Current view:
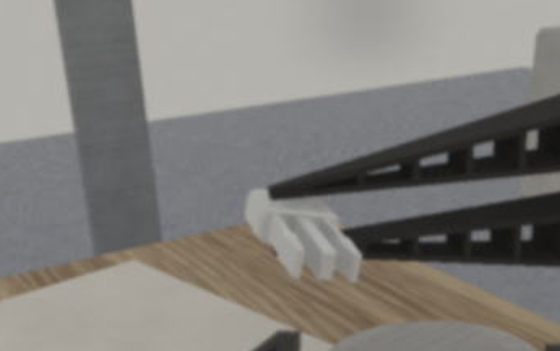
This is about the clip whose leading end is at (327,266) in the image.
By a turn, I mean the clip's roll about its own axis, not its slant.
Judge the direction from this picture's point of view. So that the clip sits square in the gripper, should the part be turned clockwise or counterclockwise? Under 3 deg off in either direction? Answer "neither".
Counterclockwise

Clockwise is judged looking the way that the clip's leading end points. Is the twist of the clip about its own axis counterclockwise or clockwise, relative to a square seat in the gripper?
Counterclockwise
